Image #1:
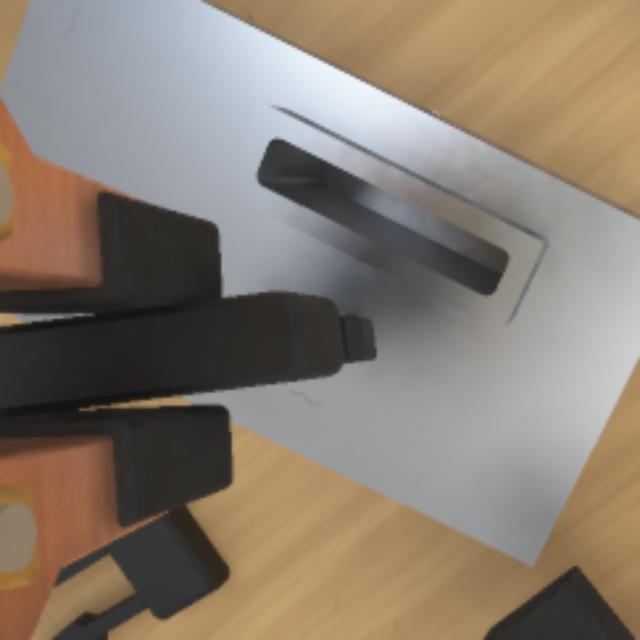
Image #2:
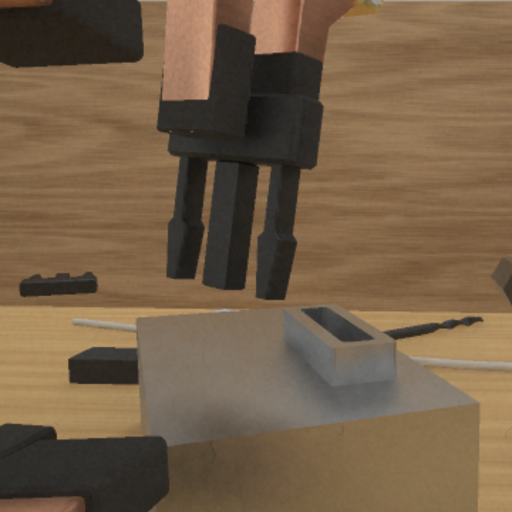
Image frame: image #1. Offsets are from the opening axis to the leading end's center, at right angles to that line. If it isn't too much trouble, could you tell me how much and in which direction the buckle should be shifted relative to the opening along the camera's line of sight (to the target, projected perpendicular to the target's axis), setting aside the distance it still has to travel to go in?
20.7 mm toward the camera

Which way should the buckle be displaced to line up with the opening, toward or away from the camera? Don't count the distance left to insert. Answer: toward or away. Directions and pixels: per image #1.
toward

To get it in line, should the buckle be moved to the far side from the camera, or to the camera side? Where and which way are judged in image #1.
To the camera side, 20.7 mm.

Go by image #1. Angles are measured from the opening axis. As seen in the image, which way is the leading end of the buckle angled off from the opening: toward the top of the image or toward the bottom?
bottom

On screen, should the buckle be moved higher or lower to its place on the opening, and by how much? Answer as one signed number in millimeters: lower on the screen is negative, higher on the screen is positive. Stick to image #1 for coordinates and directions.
+14.2 mm

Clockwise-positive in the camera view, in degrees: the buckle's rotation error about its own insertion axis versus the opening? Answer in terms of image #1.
-34°

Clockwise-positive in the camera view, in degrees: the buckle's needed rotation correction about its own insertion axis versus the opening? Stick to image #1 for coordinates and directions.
34°

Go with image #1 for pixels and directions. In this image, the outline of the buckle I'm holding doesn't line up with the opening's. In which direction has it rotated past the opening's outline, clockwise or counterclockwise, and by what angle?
Counterclockwise, 34°.

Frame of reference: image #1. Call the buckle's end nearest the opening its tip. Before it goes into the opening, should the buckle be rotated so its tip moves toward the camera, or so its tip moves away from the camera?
It should be rotated so its tip moves toward the camera.

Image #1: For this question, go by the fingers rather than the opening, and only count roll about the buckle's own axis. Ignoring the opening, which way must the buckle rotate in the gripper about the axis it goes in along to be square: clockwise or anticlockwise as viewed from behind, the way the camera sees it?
clockwise

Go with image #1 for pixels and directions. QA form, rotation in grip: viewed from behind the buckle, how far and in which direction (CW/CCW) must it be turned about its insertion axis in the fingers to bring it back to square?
5° CW
